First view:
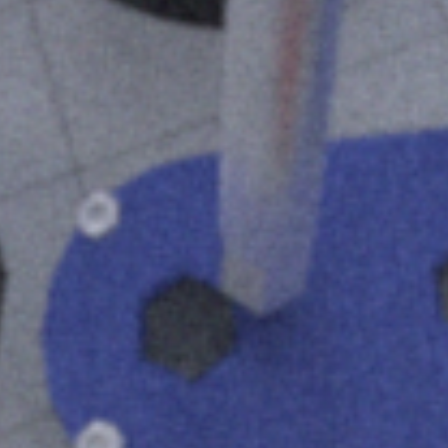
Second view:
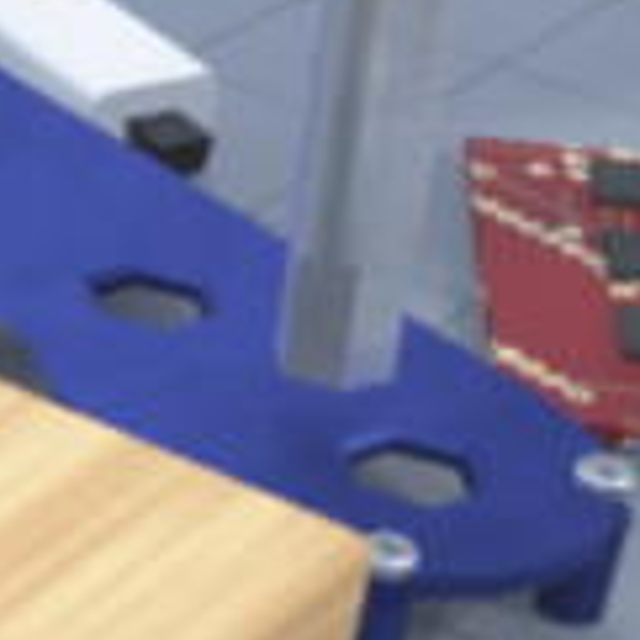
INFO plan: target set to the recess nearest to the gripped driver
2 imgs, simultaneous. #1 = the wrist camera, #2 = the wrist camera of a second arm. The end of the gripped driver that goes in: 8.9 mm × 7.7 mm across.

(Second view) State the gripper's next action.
Tilt the gripped driver's back end 3 degrees right and 2 degrees toward the camera, pivoting on its bottom. Twist it 6 degrees counterclockwise, as seen from its back end. Shift the gripped driver 6.9 mm right and 3.2 mm toward the camera. Then slide it straight in.
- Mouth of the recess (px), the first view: (189, 321)
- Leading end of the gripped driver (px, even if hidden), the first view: (263, 269)
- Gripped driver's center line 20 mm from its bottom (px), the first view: (272, 161)
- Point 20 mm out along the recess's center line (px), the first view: (175, 222)
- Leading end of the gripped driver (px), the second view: (332, 368)
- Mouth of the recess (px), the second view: (413, 464)
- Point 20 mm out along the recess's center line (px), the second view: (472, 212)
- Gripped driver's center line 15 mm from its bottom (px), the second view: (361, 174)
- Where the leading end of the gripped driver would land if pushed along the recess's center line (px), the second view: (320, 424)
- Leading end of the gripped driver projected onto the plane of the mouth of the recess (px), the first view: (264, 291)
